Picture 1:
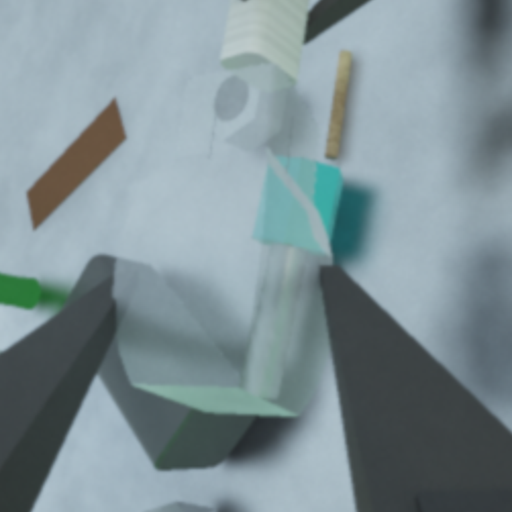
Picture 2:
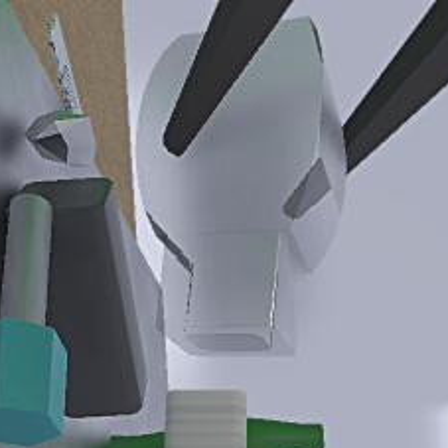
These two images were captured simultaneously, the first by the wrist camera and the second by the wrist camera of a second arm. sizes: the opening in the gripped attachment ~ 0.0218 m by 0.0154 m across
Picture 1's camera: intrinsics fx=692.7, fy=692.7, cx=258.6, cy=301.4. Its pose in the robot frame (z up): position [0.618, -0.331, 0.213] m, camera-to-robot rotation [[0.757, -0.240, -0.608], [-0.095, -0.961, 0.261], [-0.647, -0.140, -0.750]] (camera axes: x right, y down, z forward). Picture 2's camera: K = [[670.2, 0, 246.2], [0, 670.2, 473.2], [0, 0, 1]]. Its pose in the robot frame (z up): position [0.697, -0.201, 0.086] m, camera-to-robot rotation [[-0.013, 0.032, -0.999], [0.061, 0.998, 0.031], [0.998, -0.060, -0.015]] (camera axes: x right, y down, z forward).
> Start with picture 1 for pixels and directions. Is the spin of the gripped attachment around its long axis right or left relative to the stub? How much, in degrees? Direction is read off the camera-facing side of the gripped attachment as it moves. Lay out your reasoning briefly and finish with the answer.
Across its leading end, its midline runs from [214, 111] to [301, 98]
Matched to the stub, that would run from [221, 118] to [295, 90]
So it's rolled about 16° right
Answer: right, 16°
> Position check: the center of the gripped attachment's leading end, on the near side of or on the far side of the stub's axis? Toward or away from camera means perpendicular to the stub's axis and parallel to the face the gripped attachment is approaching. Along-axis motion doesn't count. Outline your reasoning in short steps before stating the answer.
Picture 1: leading end at [256, 105], stub at [259, 72]
Picture 2: leading end at [228, 342], stub at [207, 399]
Let g be the gap along the axis, d the offset away from picture 1's camera, and s the offset to the right in picture 1
s ≈ 0.8 mm
In picture 1 it looks 8.3 mm out along the axis: 0.9 g + 0.44 d = 8.3
In picture 2 it looks 15.3 mm out along the axis: 0.94 g - 0.26 d + 0.22 s = 15.3
Solving: g = 13.6 mm, d = -9.0 mm
Answer: near side
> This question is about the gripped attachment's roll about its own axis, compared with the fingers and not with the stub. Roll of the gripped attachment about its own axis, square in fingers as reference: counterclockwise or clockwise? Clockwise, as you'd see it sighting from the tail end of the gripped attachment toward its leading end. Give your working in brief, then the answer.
Across its leading end, its midline runs from [214, 111] to [301, 98]
Square in the fingers, that would run from [209, 101] to [304, 108]
So it's rolled about 22° counterclockwise
Answer: counterclockwise
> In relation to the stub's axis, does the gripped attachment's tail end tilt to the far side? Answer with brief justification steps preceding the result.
If it were straight, the gripped attachment would be seen about 67° from end-on
It's seen about 57° from end-on
Its tail end leans 67 - 57 = 10° to the near side, so its leading end points to the far side
Answer: no
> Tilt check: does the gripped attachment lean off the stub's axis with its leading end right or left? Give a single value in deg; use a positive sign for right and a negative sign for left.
-2
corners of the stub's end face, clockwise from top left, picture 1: [214, 61], [254, 49], [302, 84], [263, 93]
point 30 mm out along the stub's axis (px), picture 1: [243, 172]
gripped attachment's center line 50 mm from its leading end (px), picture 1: [235, 279]
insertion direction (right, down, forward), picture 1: [0.15, -0.98, 0.13]
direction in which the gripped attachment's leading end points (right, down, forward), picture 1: [0.11, -0.95, 0.29]
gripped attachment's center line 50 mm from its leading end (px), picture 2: [245, 166]
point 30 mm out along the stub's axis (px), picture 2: [209, 299]
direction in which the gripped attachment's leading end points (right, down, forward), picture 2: [-0.10, 0.99, -0.10]
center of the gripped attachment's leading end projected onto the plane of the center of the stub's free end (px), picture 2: [227, 390]
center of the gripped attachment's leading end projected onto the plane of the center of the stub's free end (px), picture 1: [264, 58]
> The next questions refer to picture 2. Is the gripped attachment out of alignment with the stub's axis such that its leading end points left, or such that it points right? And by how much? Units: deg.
left, 5°
